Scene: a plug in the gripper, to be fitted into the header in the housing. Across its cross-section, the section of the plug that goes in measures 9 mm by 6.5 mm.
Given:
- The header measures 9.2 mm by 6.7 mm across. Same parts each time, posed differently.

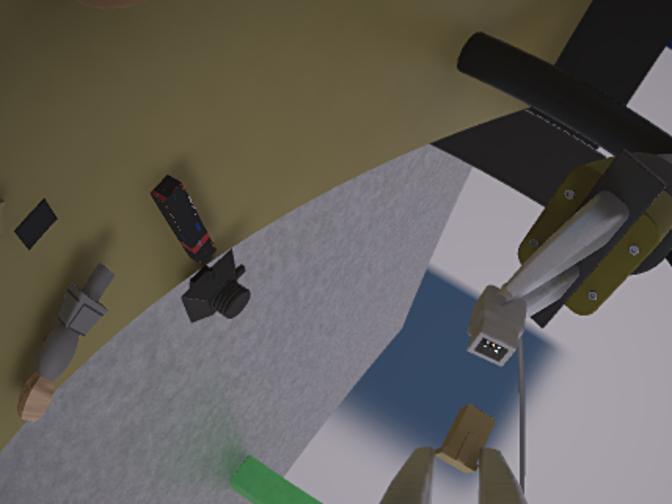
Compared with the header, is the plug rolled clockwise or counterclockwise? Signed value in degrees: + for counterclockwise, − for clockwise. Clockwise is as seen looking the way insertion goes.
-4.0
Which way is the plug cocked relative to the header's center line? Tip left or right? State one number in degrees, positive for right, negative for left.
13.7
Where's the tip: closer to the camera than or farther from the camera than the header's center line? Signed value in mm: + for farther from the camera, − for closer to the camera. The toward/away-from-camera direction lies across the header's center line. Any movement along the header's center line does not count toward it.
0.1
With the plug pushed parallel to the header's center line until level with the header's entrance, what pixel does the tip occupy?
(491, 350)

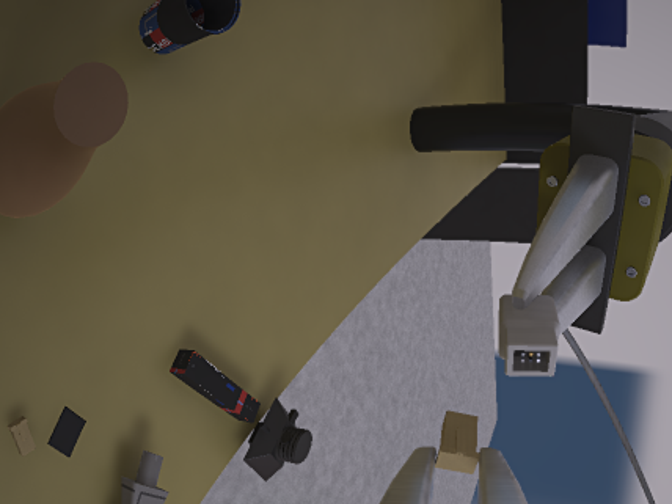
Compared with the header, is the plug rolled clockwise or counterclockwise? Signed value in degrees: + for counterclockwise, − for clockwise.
-14.6
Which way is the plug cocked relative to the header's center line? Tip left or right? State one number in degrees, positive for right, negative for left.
0.0
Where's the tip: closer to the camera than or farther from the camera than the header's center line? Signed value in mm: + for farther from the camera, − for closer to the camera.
21.2
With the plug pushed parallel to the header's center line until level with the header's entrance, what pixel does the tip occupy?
(459, 419)

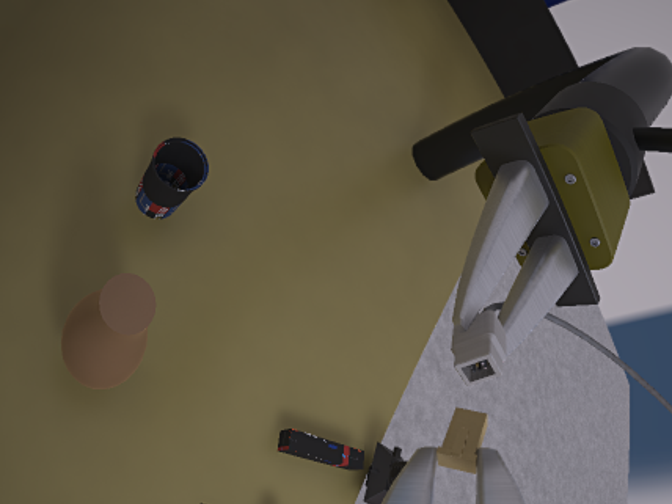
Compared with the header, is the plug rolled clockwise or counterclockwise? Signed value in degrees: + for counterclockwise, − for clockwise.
-25.9
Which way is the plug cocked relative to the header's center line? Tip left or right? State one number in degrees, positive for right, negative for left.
13.2
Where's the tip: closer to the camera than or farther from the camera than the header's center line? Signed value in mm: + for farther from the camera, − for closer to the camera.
-1.1
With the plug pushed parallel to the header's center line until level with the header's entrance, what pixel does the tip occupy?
(474, 368)

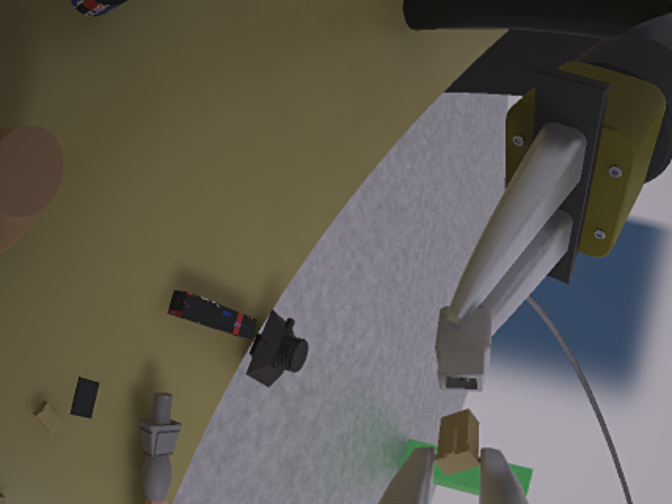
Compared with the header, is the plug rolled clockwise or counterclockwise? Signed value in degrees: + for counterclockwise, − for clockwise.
26.2
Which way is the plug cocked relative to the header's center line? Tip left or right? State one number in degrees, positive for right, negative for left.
-0.4
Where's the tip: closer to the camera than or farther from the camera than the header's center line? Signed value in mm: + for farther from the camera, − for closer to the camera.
4.3
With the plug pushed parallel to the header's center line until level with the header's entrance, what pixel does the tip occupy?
(462, 390)

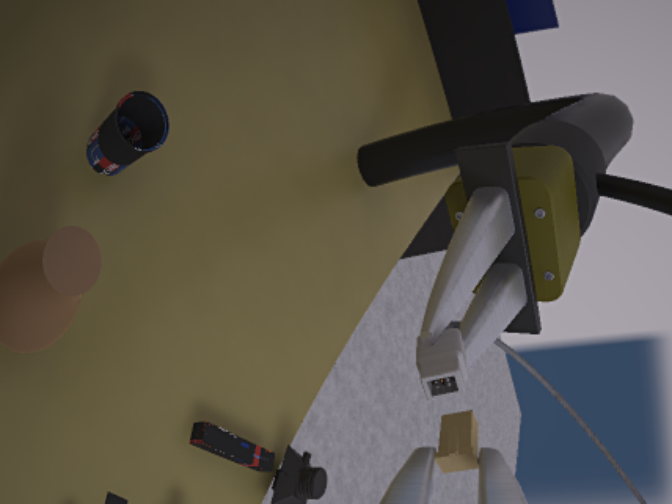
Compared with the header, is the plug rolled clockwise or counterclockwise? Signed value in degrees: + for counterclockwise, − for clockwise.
4.7
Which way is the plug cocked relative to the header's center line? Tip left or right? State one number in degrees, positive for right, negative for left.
6.2
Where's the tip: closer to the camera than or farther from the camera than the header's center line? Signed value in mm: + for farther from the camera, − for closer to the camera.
-3.8
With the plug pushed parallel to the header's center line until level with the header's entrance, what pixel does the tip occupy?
(457, 376)

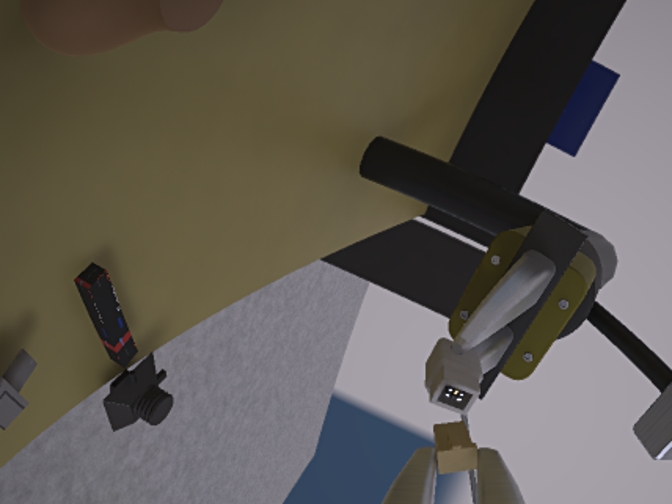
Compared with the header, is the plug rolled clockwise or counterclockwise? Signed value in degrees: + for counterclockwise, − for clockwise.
28.6
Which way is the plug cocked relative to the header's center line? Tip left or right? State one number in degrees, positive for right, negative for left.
-7.3
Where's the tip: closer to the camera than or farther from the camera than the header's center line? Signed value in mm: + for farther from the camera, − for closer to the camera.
4.3
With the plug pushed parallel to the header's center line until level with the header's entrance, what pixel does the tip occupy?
(448, 409)
